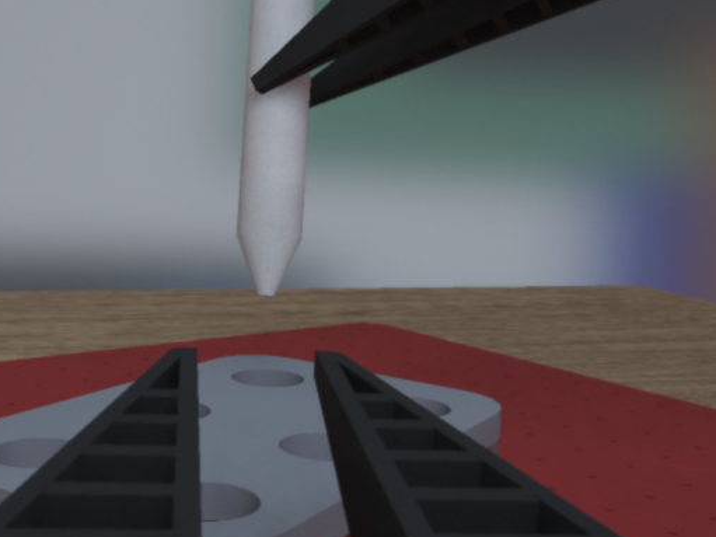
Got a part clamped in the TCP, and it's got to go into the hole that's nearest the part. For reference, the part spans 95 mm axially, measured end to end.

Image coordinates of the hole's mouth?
[267, 378]

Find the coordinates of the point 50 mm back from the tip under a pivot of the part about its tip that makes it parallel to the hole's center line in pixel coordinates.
[273, 118]

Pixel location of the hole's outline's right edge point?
[304, 379]

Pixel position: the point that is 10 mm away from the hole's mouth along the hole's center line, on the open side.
[269, 343]

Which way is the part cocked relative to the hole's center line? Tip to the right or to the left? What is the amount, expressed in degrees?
Left, 1°

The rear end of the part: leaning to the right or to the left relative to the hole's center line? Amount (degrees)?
Right, 1°

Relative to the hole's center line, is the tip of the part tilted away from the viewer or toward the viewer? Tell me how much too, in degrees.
Toward, 13°

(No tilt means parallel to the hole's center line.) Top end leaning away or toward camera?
away

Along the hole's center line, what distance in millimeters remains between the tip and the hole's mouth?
23.4 mm

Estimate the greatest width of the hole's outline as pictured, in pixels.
73 px

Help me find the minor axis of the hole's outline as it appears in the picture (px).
18 px

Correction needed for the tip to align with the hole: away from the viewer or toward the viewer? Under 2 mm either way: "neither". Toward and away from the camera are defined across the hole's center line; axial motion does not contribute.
neither

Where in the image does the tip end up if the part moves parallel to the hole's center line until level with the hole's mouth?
[262, 377]

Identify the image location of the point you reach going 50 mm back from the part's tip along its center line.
[275, 123]
